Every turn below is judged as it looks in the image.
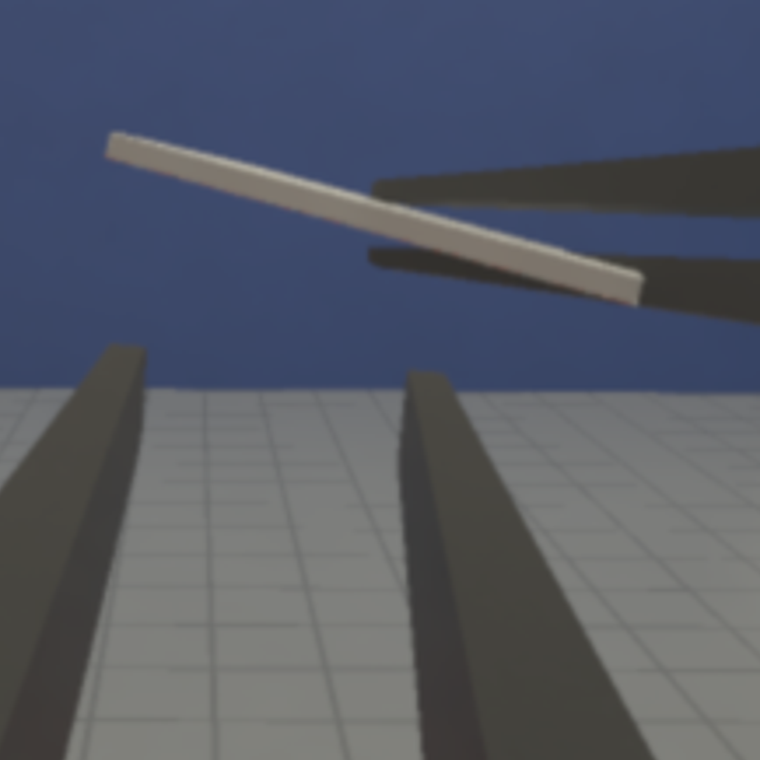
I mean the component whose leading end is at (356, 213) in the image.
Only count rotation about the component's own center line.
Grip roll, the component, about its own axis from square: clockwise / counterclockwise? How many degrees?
clockwise, 14 deg
